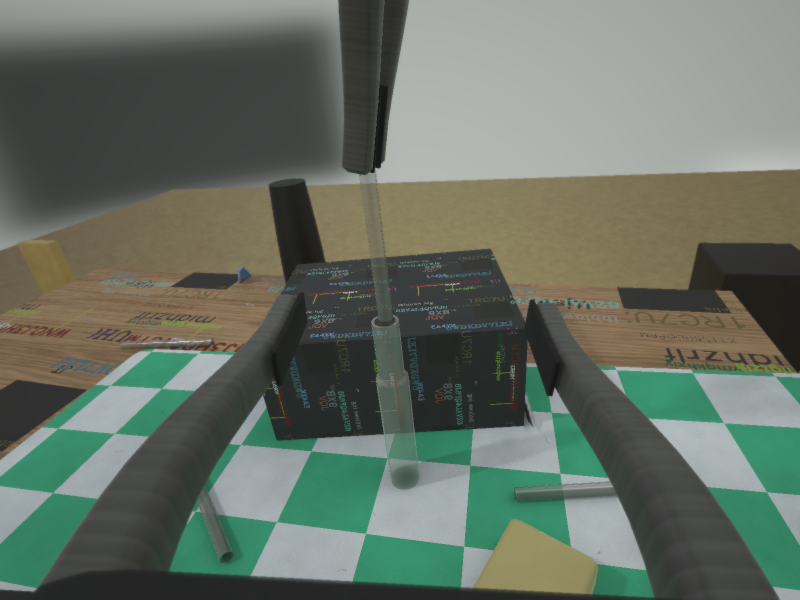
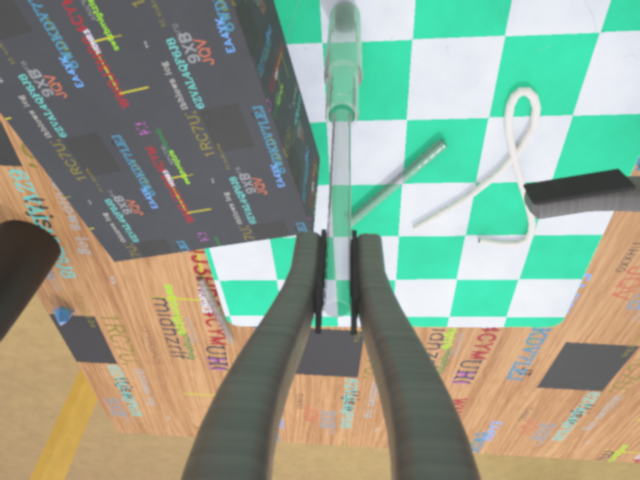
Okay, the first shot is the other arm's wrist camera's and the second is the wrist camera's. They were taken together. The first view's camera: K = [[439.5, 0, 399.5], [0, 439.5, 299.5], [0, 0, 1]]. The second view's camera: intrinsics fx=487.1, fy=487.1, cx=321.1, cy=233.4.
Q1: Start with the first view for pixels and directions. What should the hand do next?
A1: It's lined up and straight, so guide it straight in.
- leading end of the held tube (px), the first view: [385, 317]
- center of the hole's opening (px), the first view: [384, 321]
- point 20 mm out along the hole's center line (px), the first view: [380, 283]
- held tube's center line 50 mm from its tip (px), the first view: [372, 216]
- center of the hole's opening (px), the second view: [341, 116]
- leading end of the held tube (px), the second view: [341, 117]
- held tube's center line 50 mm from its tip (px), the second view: [339, 197]
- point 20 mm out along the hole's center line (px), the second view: [340, 144]
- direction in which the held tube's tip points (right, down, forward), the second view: [0.04, -0.68, 0.73]
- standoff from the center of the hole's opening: 1.9 mm
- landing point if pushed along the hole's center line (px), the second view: [342, 114]
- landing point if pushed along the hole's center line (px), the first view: [386, 321]
